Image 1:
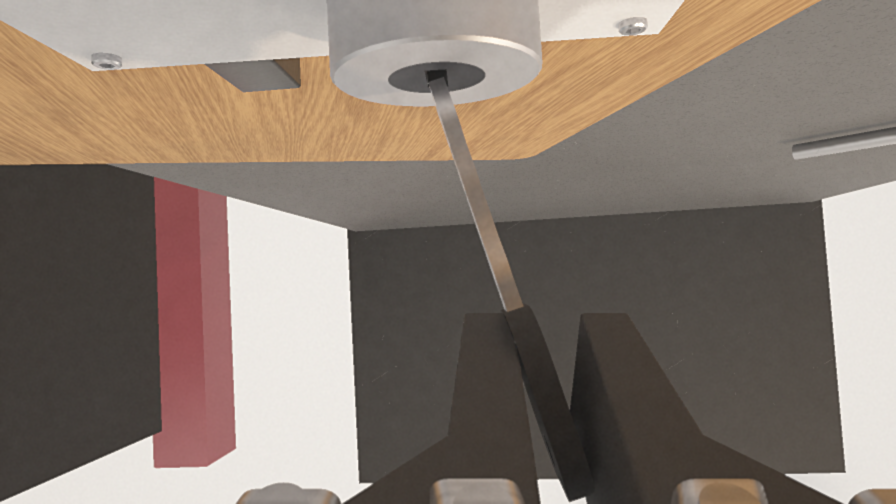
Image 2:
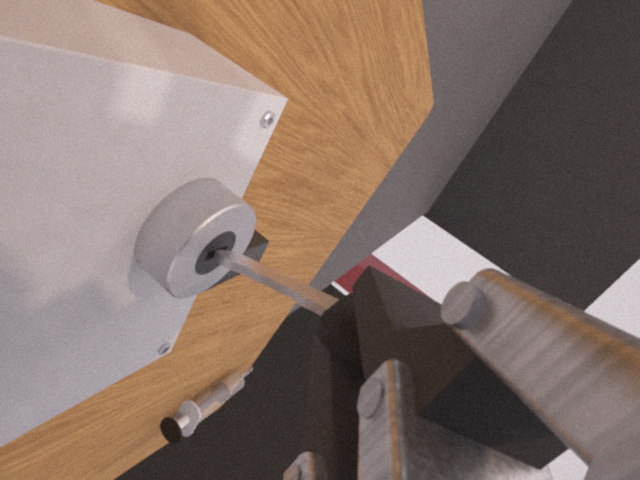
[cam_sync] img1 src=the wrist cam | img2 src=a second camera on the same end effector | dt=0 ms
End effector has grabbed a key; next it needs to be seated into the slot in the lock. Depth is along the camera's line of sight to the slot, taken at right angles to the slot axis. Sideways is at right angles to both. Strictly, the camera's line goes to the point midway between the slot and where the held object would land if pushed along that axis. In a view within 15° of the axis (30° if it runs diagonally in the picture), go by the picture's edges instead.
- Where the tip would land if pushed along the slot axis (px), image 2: (216, 253)
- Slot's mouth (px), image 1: (436, 78)
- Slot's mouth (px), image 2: (216, 253)
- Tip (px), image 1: (436, 81)
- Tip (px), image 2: (217, 254)

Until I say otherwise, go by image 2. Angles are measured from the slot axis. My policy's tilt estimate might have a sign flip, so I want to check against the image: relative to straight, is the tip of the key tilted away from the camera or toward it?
The tip is tilted away from the camera.

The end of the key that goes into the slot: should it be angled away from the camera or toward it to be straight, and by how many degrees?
Toward the camera, 9°

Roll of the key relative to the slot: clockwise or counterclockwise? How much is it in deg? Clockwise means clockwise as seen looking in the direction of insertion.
0°

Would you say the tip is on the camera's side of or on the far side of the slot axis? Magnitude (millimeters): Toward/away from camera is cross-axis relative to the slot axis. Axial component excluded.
Far side, 0.1 mm
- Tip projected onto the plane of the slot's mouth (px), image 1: (436, 78)
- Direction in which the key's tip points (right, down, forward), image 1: [-0.32, -0.95, 0.06]
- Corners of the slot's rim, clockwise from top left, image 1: (424, 70), (446, 68), (448, 85), (427, 87)
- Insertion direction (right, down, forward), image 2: [-0.77, -0.59, 0.27]

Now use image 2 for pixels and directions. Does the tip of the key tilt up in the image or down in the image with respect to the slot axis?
Down

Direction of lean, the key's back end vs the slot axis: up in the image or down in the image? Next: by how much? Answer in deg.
Up, 12°
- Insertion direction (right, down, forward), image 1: [-0.06, -1.00, 0.05]
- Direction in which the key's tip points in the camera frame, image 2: [-0.86, -0.35, 0.37]
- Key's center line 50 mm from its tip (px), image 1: (569, 469)
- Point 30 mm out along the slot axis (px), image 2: (318, 340)
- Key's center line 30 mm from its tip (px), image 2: (334, 310)

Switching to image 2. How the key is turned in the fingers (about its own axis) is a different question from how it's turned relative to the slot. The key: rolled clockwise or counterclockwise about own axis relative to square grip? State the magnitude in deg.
Counterclockwise, 2°
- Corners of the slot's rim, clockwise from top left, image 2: (207, 251), (228, 245), (223, 254), (203, 261)

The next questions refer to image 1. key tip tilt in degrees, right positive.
-15

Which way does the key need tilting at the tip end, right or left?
Right
